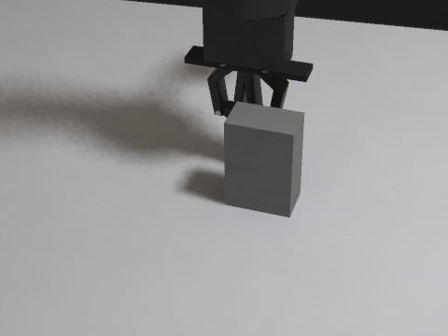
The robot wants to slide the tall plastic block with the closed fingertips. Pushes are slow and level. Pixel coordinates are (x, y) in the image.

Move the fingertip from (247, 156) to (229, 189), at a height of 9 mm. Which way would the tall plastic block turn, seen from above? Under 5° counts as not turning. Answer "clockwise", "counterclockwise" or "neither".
counterclockwise
